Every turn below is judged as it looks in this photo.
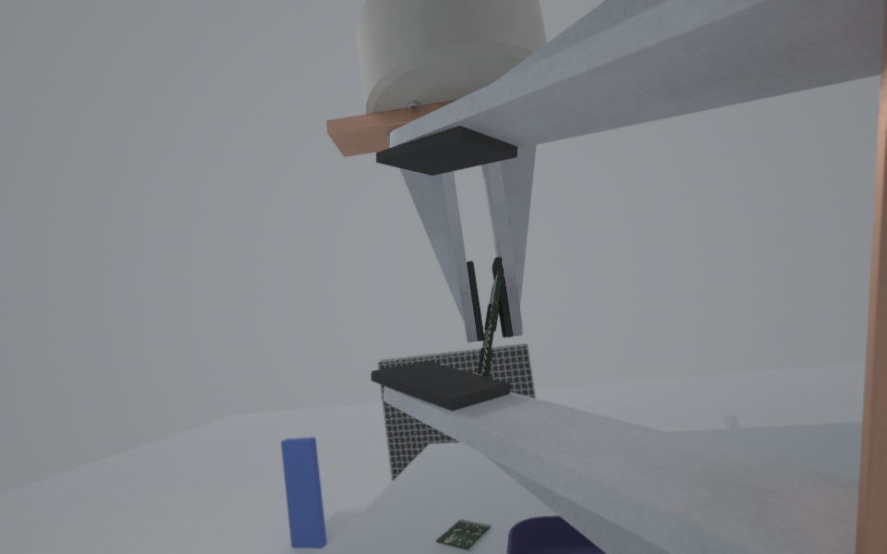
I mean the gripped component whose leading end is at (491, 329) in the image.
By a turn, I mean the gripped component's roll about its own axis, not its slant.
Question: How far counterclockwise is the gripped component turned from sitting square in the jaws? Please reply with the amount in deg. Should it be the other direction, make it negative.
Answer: -17
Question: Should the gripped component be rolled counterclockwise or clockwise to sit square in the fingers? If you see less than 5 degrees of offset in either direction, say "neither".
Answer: counterclockwise
